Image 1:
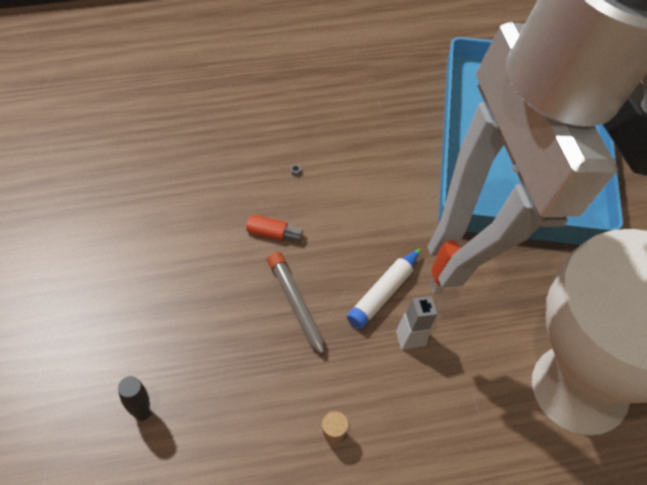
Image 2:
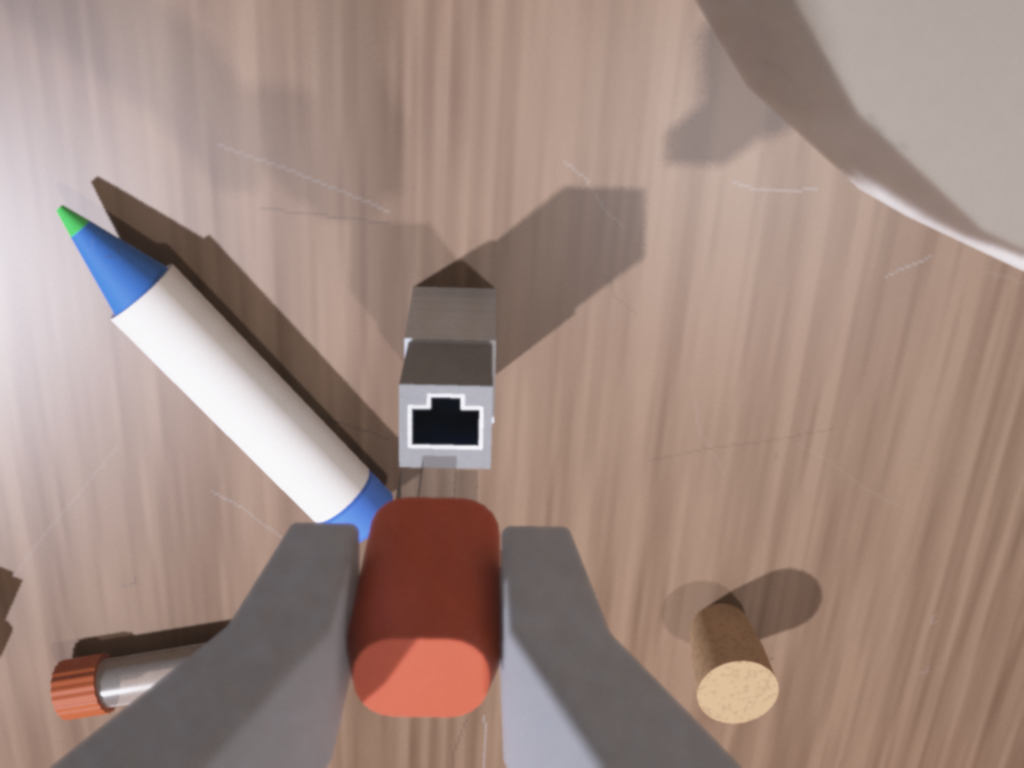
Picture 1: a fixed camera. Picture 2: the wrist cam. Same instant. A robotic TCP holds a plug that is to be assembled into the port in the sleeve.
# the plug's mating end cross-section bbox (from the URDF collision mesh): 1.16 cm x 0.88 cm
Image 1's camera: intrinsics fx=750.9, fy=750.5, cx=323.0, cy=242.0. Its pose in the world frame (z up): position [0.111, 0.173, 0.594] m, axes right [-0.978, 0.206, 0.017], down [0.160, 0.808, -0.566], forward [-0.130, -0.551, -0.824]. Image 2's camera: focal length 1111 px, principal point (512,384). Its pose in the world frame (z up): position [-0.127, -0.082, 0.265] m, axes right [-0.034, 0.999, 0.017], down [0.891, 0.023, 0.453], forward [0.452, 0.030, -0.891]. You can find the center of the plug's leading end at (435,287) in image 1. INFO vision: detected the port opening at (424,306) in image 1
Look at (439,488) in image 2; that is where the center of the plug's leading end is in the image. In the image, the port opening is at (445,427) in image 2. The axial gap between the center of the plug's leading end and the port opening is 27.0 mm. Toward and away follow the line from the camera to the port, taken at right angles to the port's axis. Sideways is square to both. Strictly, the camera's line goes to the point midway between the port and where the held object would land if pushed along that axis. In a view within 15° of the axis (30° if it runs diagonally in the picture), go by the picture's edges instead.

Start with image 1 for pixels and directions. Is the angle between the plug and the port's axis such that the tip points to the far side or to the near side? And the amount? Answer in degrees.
0.0°
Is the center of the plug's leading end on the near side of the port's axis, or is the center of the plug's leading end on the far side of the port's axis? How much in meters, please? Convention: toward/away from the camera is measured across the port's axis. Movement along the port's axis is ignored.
0.0006 m to the far side
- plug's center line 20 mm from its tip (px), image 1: (442,272)
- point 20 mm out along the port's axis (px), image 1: (431,292)
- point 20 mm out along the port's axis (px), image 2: (440,475)
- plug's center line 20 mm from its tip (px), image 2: (433,552)
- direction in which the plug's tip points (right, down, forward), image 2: [-0.02, -0.34, 0.94]
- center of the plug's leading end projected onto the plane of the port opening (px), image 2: (445,421)
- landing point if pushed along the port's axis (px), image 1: (426,306)
